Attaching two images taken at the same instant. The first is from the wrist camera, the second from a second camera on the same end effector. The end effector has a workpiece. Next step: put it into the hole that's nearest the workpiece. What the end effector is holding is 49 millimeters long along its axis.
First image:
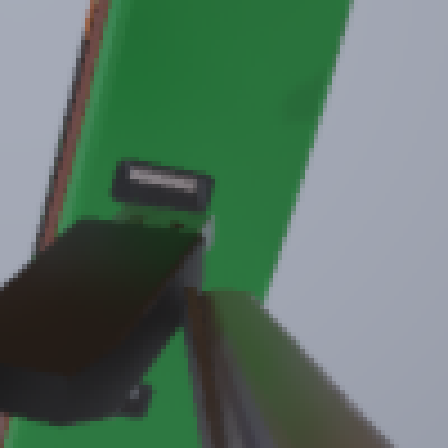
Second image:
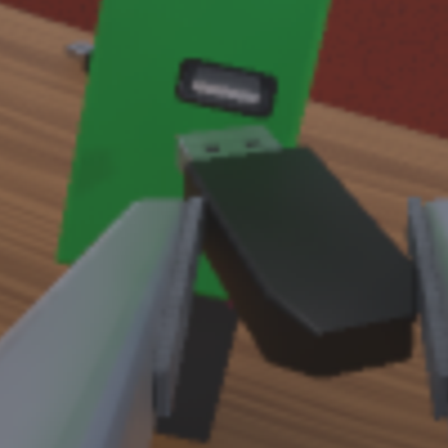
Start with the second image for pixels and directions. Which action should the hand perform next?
Tilt the workpiece's back end 20 deg to the left, pivoting on its leading end. Roll it 12 deg clockwise, as seen from its back end. Move the workpiece 0.5 mm to the left and 2.1 mm toward the viewer. Then slide it straight in.
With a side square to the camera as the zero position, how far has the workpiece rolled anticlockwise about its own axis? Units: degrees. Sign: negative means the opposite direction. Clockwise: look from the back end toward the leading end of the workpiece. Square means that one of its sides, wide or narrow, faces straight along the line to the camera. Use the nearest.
-31
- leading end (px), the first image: [168, 224]
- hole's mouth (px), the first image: [162, 188]
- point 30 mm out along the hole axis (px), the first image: [174, 283]
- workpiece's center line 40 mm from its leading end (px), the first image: [54, 351]
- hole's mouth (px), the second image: [226, 88]
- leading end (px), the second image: [219, 144]
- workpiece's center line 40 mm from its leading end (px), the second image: [330, 298]
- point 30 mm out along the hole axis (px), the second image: [211, 164]
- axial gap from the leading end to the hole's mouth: 17.3 mm
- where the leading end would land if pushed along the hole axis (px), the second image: [227, 102]
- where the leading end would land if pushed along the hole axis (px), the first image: [161, 174]
